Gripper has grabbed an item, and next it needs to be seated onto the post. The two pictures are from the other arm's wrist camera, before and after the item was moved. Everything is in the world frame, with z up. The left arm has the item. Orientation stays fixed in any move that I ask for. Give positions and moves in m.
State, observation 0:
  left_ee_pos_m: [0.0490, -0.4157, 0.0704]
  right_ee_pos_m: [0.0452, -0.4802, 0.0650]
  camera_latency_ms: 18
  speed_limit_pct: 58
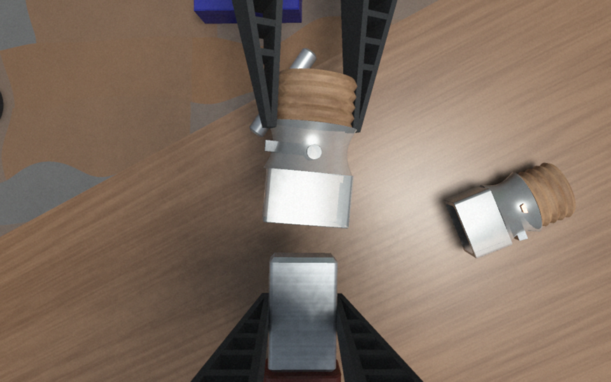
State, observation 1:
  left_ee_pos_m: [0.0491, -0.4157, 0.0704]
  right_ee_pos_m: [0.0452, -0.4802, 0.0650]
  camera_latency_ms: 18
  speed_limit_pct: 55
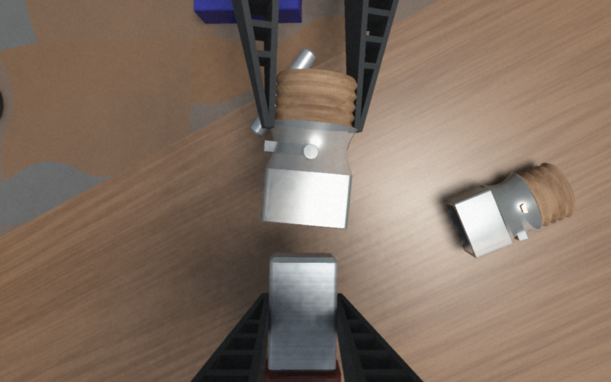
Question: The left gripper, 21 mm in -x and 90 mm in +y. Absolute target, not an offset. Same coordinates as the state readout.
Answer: [0.0281, -0.3257, 0.0704]
